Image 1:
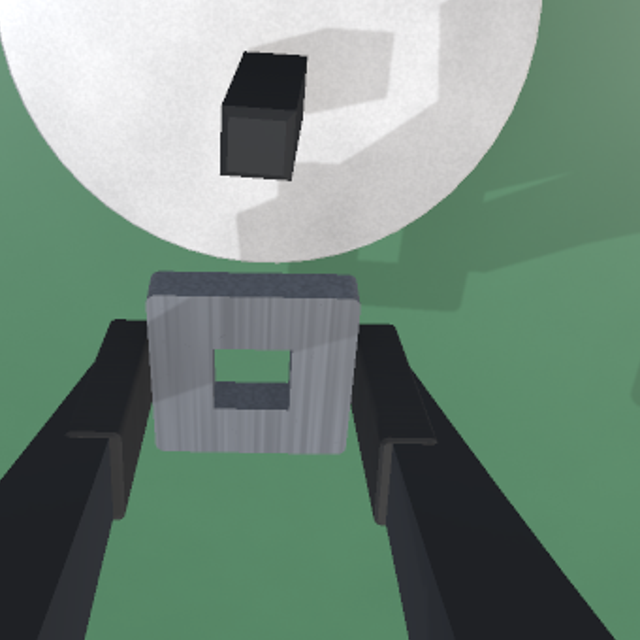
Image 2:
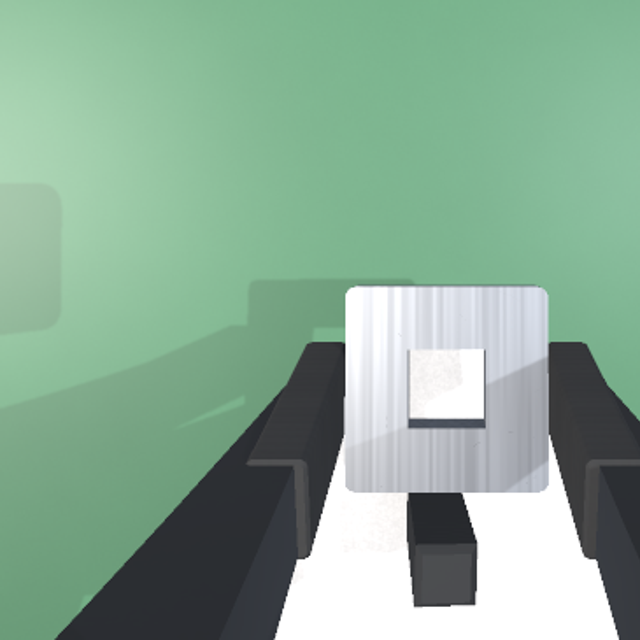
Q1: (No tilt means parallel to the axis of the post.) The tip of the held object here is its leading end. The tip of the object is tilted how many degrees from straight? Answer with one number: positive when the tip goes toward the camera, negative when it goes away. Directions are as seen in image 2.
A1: -5.0°

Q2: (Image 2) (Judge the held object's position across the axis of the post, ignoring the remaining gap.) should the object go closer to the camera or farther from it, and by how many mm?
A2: farther from the camera, 38 mm

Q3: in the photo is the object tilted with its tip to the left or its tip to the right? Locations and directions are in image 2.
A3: right

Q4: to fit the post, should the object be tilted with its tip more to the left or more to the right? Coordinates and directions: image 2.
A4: left

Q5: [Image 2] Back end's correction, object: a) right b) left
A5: a
